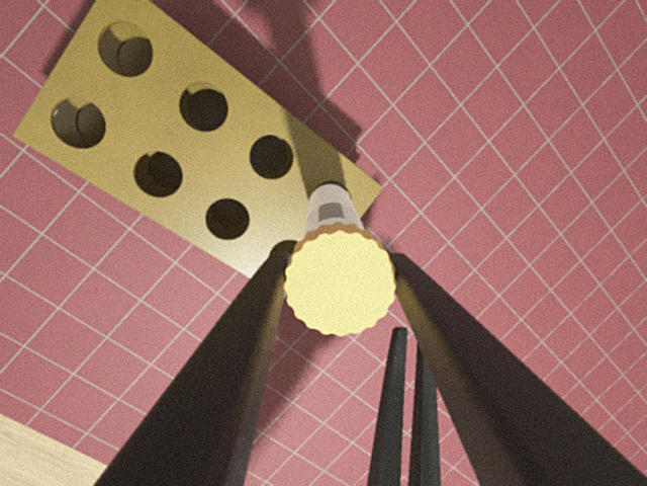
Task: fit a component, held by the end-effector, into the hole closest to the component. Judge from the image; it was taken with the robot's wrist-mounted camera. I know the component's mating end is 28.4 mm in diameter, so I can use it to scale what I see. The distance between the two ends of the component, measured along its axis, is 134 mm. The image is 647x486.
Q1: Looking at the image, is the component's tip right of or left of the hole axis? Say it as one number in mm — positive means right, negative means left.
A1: -4.0
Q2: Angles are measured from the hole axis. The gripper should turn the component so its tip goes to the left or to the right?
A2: So the tip goes to the left.
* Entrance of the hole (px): (331, 201)
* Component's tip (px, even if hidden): (329, 205)
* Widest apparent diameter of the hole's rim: 42 px
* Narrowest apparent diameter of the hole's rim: 40 px
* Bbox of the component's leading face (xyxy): [311, 186, 348, 223]
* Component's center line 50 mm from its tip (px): (332, 222)
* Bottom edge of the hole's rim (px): (331, 221)
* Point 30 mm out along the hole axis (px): (341, 210)
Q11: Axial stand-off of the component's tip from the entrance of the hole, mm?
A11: Unclear from this far: roughly 1 to 28 mm. A closer look would help.
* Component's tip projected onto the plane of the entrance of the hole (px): (325, 201)
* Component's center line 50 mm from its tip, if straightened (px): (350, 222)
